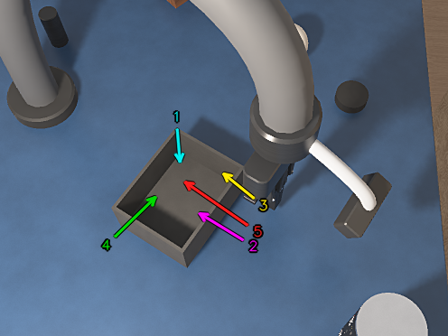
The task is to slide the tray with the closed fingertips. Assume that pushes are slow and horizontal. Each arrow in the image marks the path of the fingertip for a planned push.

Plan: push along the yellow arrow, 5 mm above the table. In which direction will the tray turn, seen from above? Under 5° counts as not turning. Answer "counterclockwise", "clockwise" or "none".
counterclockwise
